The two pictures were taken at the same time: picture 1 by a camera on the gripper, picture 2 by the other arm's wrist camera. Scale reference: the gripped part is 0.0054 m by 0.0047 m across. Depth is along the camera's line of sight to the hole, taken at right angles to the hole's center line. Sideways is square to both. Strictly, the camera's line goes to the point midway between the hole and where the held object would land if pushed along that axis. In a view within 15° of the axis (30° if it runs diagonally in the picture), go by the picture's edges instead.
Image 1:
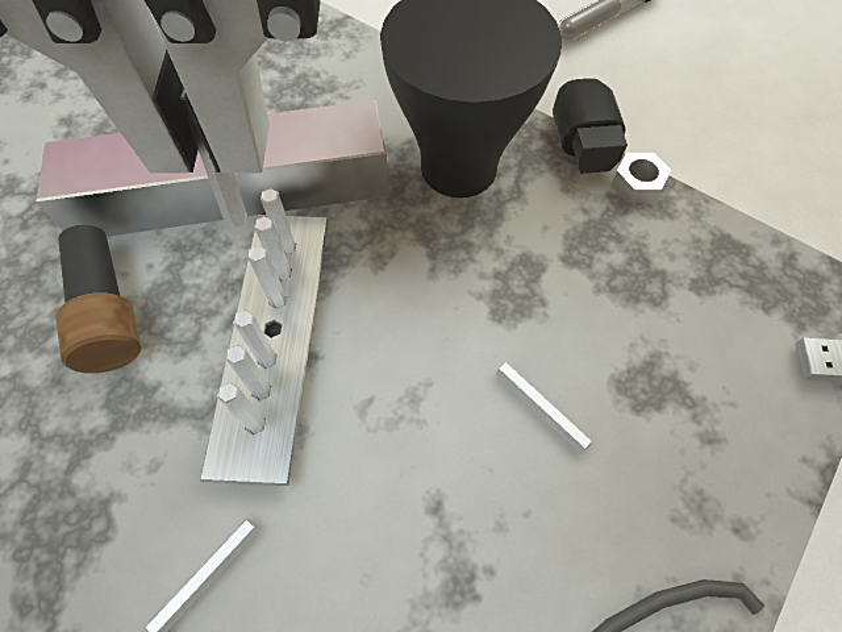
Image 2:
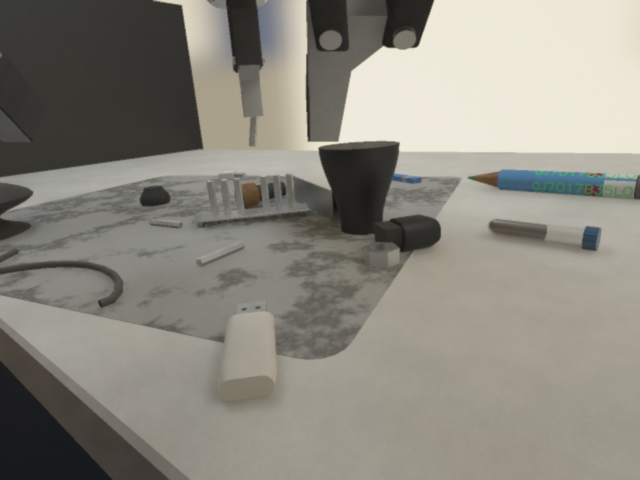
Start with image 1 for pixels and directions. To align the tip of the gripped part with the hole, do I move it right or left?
Left

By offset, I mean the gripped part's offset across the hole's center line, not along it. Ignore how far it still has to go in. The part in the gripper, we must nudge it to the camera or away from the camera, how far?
To the camera, 2.9 mm.

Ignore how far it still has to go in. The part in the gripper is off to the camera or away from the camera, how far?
Away from the camera, 2.9 mm.

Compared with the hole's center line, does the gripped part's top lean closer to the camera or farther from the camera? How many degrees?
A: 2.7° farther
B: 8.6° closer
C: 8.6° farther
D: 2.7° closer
C

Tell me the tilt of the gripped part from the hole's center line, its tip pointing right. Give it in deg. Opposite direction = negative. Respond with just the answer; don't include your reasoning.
-4.7

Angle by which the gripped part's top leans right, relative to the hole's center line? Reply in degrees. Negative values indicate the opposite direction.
4.7

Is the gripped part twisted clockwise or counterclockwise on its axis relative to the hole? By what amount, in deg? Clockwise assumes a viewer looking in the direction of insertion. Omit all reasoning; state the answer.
2.9° counterclockwise
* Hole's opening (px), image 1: [272, 328]
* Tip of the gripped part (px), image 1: [236, 220]
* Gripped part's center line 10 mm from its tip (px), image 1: [225, 187]
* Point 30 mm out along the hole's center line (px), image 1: [247, 278]
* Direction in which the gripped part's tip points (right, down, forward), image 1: [0.00, 0.61, 0.79]
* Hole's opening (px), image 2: [254, 211]
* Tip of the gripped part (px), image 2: [252, 146]
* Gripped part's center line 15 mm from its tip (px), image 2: [253, 125]
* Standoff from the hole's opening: 49.1 mm
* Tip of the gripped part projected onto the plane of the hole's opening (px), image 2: [259, 211]
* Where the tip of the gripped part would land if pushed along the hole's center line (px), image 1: [280, 315]

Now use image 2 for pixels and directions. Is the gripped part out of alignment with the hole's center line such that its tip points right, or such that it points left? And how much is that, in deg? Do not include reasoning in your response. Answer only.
9.8° left

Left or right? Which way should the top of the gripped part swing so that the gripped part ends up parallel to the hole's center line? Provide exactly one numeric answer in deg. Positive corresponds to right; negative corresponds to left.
-9.8
